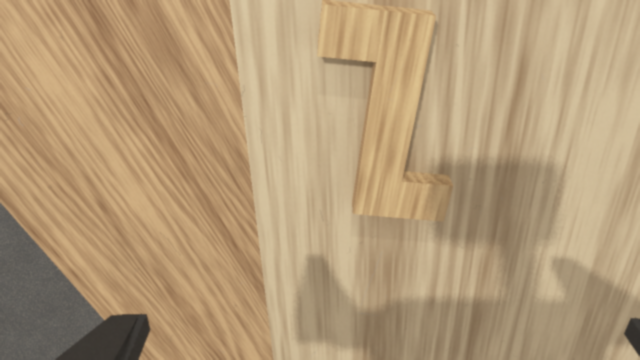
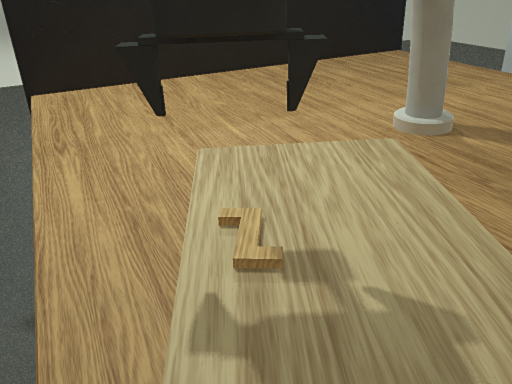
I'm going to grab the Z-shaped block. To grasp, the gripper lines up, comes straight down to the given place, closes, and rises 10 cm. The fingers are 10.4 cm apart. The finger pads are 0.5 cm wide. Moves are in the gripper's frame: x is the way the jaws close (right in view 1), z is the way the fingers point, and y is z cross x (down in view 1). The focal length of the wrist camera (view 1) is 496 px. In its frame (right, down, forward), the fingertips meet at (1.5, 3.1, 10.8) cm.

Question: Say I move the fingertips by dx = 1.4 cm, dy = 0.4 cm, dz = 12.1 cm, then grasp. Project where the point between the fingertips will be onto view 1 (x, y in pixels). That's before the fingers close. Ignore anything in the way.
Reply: (387, 120)

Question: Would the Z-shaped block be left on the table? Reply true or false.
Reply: false

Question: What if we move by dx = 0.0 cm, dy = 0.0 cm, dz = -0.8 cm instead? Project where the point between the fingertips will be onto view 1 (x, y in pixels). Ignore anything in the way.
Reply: (391, 351)
